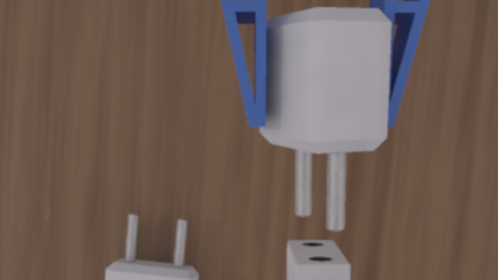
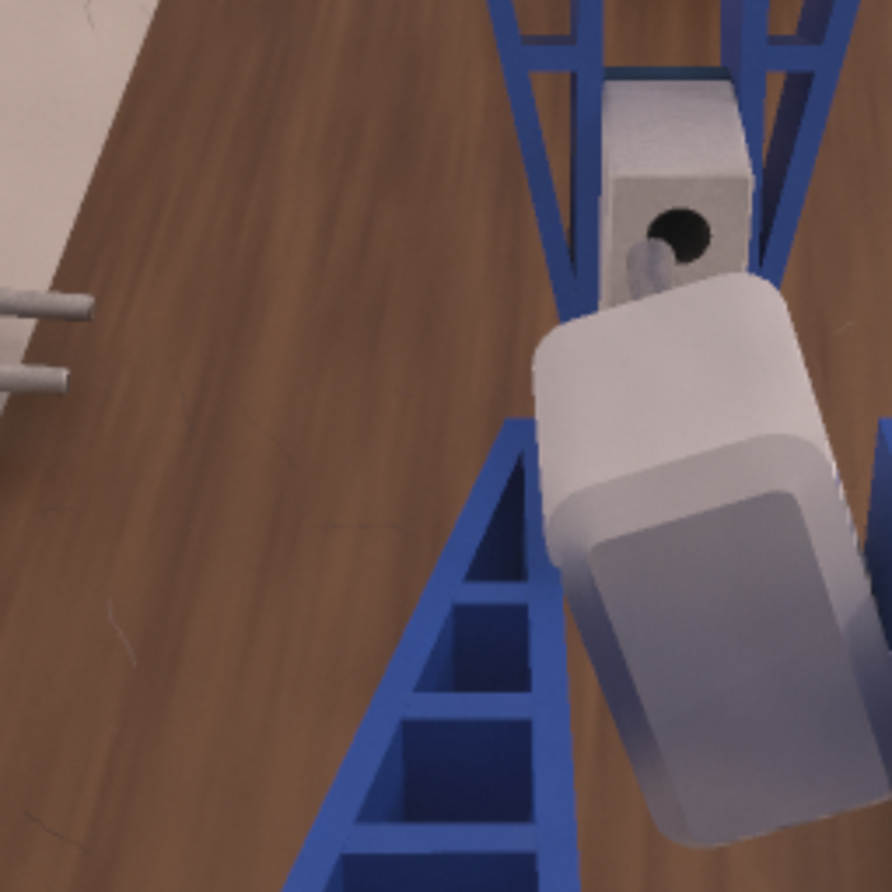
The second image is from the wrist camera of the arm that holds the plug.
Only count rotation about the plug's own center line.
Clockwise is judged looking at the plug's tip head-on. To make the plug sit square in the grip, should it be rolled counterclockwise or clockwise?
counterclockwise
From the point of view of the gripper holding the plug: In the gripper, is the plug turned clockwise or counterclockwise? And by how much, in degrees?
counterclockwise, 19°
